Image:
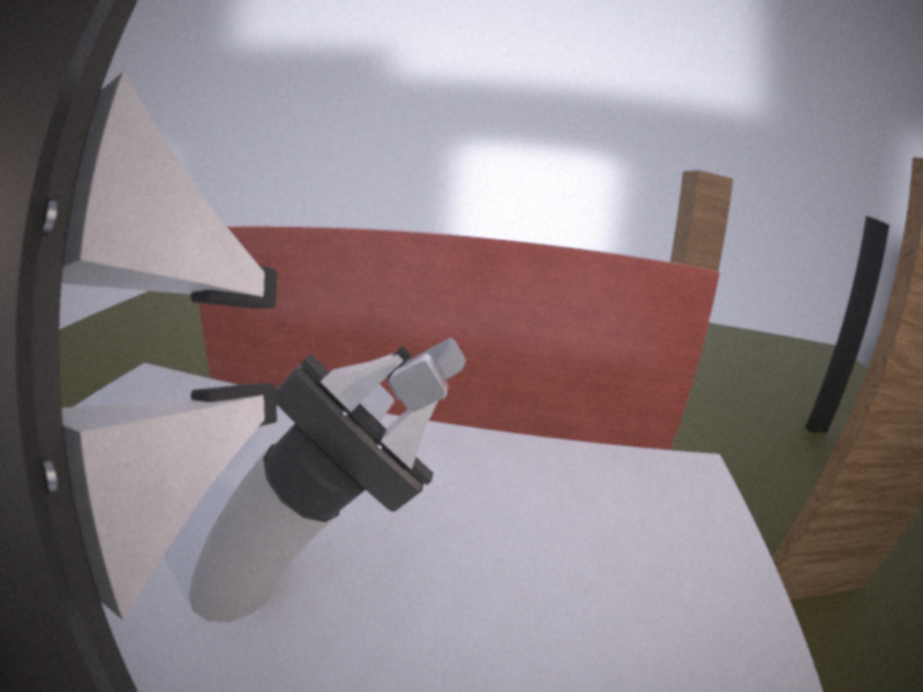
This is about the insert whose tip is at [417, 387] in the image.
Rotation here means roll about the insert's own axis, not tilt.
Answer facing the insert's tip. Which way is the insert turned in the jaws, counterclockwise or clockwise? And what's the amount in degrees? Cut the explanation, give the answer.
Clockwise, 13.8 degrees
